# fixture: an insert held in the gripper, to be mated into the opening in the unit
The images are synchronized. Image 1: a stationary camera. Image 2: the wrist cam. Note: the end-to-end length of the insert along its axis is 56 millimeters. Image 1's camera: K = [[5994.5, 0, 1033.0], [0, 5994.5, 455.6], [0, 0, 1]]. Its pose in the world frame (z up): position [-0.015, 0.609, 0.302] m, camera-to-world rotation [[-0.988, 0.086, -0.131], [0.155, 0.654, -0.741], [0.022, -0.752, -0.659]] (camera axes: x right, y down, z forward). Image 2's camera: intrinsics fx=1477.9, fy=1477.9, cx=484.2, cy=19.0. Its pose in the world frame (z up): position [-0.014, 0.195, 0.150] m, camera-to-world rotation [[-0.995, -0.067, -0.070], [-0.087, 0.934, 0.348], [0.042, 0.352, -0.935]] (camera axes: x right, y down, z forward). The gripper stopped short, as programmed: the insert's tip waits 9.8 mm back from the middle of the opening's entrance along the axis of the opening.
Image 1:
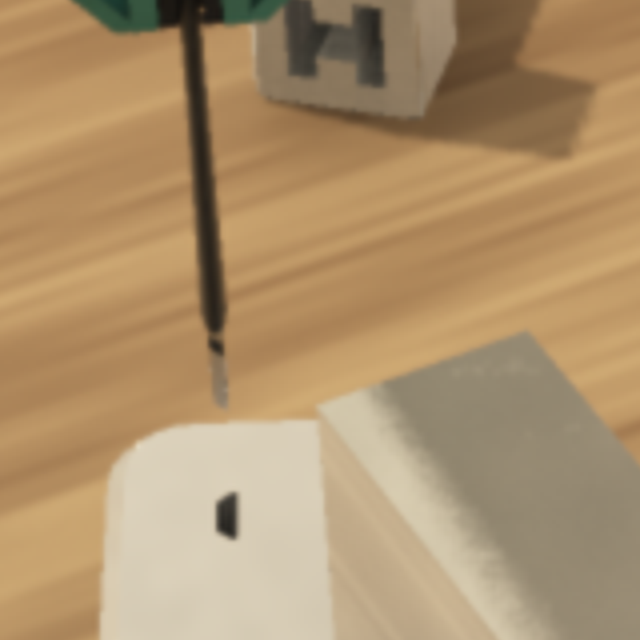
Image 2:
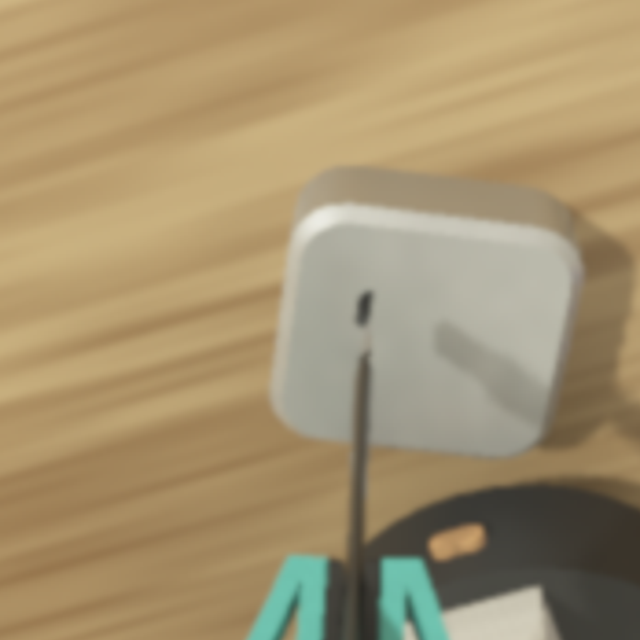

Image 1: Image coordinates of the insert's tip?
[220, 391]
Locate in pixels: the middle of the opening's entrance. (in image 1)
[226, 515]
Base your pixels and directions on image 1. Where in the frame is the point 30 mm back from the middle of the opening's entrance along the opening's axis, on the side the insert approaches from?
[197, 192]
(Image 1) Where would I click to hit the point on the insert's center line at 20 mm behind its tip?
[202, 171]
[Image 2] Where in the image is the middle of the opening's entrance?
[364, 309]
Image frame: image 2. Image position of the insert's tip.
[365, 340]
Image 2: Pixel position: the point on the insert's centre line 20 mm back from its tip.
[359, 465]
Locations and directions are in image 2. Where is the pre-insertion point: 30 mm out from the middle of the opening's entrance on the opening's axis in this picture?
[352, 490]
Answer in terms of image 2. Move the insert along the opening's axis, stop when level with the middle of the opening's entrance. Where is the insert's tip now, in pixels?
[368, 290]
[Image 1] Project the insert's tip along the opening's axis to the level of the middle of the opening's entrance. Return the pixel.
[229, 492]
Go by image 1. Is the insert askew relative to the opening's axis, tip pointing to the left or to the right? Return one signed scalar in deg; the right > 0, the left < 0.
0
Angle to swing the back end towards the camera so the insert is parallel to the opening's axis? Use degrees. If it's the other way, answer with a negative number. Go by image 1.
0
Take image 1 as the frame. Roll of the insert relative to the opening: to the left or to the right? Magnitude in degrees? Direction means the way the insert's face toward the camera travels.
3 degrees right
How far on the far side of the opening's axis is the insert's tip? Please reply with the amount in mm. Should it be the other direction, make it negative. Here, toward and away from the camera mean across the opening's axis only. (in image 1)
+2.5
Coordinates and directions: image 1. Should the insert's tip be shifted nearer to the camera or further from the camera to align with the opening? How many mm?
2.5 mm nearer
